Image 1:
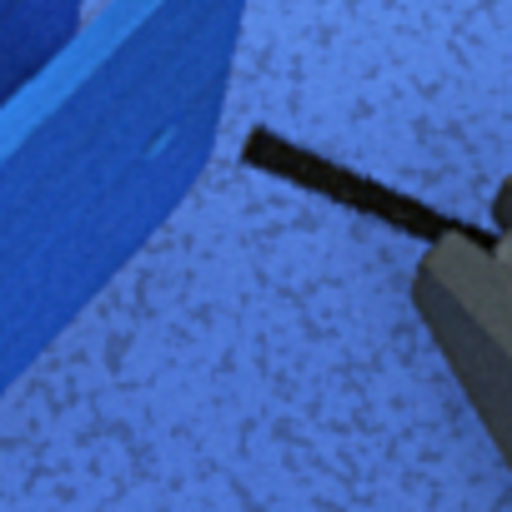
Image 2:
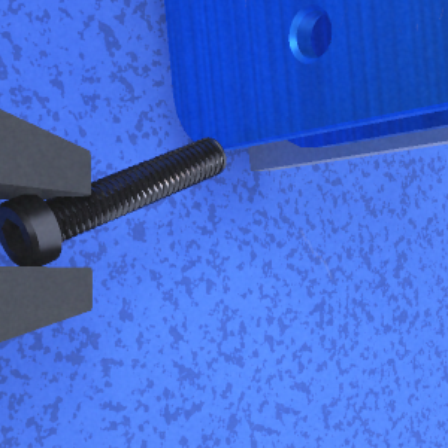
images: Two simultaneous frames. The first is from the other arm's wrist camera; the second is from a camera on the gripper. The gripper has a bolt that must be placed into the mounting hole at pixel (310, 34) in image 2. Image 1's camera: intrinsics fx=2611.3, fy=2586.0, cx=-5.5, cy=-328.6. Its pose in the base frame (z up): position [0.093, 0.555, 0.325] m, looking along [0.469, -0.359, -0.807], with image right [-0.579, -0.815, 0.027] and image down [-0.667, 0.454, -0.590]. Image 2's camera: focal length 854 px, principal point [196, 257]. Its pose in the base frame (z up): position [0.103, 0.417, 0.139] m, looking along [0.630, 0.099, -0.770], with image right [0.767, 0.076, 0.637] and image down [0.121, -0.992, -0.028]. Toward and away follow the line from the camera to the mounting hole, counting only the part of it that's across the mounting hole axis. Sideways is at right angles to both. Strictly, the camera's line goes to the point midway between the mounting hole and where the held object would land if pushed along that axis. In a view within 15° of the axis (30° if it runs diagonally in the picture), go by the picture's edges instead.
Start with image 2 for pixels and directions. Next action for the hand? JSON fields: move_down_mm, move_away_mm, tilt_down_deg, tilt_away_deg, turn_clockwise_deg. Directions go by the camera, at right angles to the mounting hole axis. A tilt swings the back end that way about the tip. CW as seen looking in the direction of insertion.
{"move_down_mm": -17.2, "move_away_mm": -15.3, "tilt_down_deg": -15, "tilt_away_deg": 3, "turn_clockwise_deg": 0}
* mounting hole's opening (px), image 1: [162, 135]
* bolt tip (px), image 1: [246, 141]
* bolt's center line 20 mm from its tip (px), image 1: [404, 213]
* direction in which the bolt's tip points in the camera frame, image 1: [-0.90, -0.37, 0.24]
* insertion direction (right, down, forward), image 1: [-0.74, -0.55, 0.38]
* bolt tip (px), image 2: [213, 155]
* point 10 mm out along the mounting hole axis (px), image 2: [256, 29]
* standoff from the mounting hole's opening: 3.1 mm
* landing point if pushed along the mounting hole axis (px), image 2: [228, 155]
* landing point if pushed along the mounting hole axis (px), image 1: [225, 125]
